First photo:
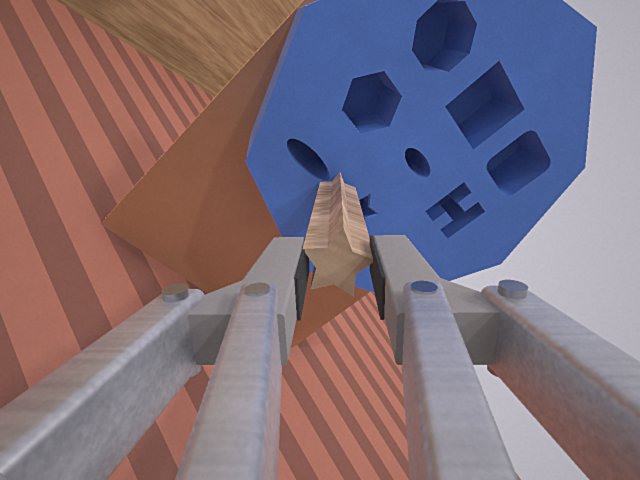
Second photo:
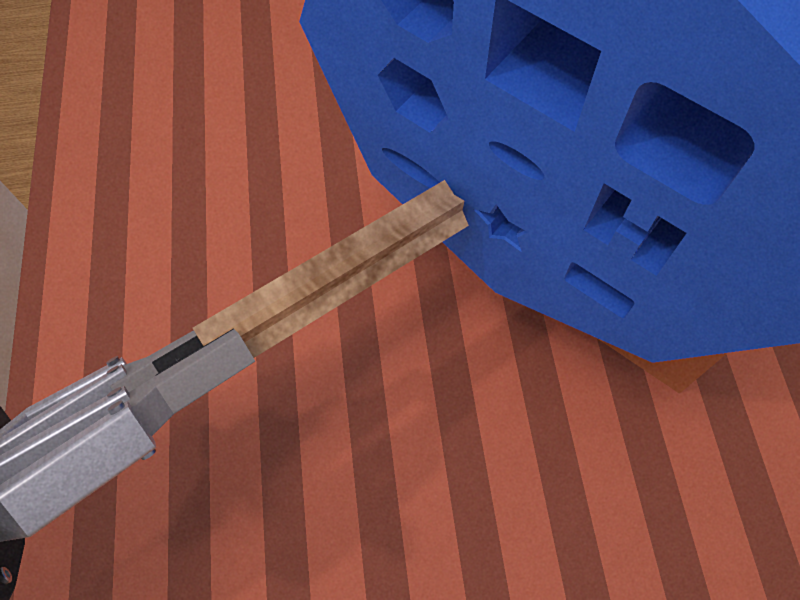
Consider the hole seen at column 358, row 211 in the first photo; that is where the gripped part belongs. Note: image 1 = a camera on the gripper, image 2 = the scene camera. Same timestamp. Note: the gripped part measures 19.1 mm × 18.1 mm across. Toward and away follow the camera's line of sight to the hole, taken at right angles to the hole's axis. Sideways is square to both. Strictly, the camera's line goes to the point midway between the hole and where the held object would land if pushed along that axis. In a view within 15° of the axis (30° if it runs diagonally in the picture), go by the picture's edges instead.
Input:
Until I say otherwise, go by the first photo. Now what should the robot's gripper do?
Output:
Swing the gripped part's tail end 3° to the right and 16° away from the viewer, pivoting on its tip. Roll it 21° clockwise, as seen from its tail end. Shift the gripped part 6.6 mm to the right and 18.7 mm away from the viewer. Then guide it straight in.
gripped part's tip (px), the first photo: [336, 190]
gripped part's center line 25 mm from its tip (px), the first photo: [336, 200]
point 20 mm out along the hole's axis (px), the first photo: [365, 229]
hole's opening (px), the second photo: [501, 227]
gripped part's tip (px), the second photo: [453, 203]
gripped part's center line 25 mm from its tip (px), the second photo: [398, 236]
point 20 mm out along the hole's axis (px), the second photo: [469, 265]
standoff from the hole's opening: 2.8 mm
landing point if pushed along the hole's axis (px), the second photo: [457, 198]
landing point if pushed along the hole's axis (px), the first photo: [336, 188]
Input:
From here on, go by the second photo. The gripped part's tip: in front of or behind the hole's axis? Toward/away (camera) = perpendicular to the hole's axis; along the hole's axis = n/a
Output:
behind
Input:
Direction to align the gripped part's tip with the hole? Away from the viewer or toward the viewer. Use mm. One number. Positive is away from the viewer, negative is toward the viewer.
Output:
-5.3
